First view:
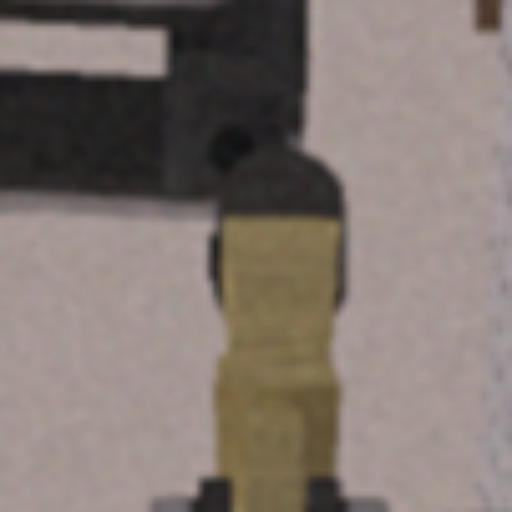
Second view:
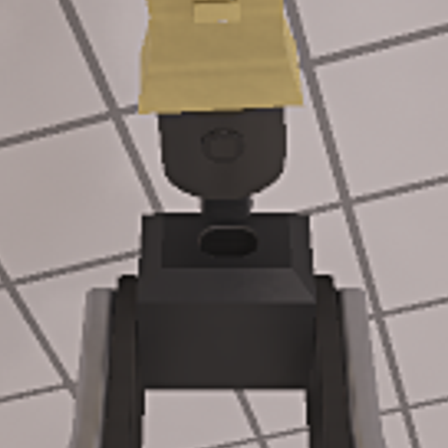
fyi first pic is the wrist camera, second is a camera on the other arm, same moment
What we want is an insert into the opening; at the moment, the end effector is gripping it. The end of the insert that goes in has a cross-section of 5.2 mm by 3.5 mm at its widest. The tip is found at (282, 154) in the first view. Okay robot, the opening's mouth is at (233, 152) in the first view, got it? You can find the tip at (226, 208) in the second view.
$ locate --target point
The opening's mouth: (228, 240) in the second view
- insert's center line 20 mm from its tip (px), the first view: (279, 318)
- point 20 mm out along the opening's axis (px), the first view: (230, 324)
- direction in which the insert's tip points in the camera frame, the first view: [0.01, -0.71, 0.70]
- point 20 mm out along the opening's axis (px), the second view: (230, 74)
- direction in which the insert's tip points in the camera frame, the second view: [0.05, 0.71, 0.70]
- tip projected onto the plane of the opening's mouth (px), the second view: (226, 210)
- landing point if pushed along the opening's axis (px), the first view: (282, 152)
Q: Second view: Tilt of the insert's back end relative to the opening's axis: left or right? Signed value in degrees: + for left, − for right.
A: 3
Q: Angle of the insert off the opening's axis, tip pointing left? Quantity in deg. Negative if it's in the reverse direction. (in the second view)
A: -3
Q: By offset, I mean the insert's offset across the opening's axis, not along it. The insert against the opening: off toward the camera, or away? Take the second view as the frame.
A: away
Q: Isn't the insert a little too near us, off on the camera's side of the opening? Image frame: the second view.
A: No
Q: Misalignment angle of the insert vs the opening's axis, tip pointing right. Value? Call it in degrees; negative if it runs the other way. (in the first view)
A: 1
